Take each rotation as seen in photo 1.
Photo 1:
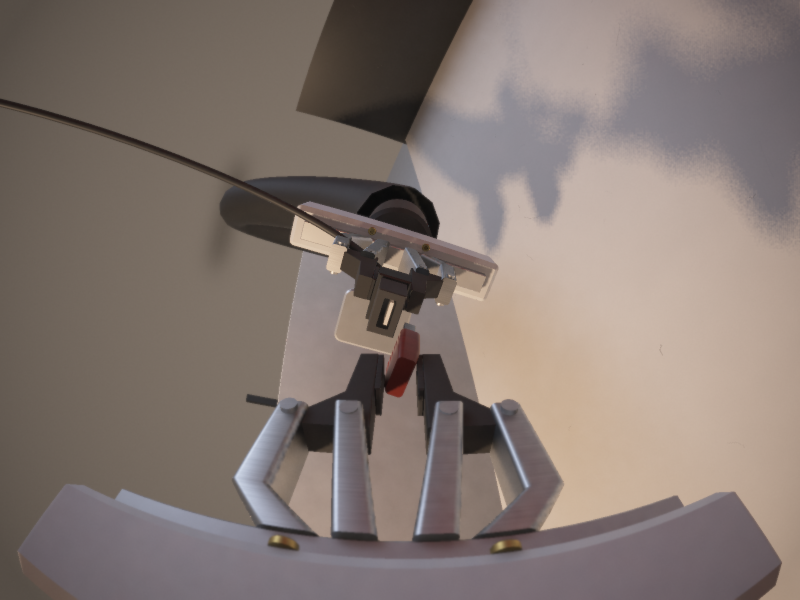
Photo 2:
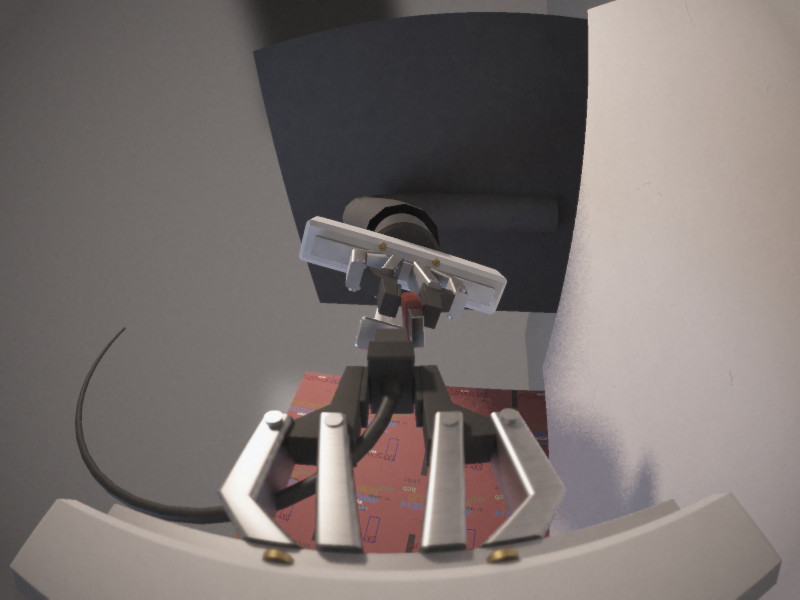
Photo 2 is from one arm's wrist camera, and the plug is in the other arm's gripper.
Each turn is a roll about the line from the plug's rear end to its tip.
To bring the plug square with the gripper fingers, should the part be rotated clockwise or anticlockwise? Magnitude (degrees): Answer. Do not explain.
anticlockwise, 20°
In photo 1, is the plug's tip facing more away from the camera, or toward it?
away
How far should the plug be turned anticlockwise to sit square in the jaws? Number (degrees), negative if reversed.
+20
